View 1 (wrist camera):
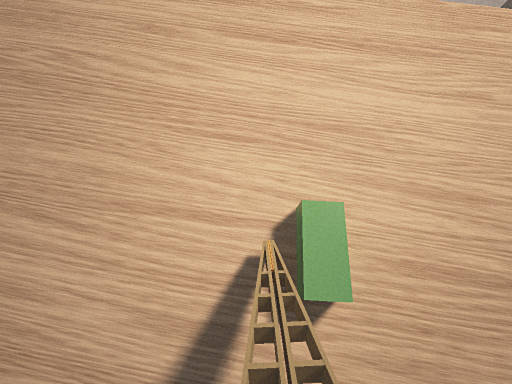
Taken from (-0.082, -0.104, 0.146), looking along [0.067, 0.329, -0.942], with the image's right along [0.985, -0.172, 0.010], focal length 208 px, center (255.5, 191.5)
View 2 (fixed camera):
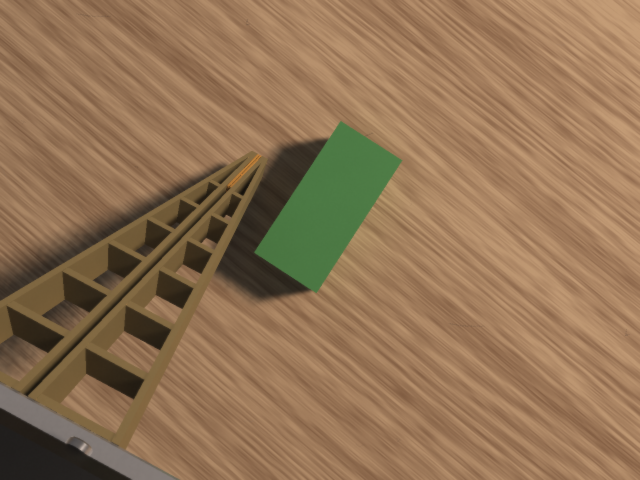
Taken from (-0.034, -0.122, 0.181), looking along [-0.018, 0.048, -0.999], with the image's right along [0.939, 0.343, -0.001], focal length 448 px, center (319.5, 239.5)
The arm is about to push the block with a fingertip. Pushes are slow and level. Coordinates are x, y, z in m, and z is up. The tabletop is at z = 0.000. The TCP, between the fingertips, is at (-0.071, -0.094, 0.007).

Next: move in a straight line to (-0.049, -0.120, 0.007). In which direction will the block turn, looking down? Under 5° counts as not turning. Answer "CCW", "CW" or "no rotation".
CCW

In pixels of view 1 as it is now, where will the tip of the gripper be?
(311, 282)

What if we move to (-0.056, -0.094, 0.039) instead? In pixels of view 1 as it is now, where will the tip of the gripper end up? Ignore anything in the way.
(301, 235)
